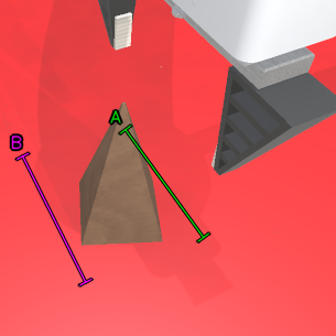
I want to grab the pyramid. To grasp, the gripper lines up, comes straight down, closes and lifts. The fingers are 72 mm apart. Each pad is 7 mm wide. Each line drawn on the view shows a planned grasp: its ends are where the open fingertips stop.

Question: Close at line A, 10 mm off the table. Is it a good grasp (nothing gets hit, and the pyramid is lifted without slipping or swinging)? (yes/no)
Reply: no
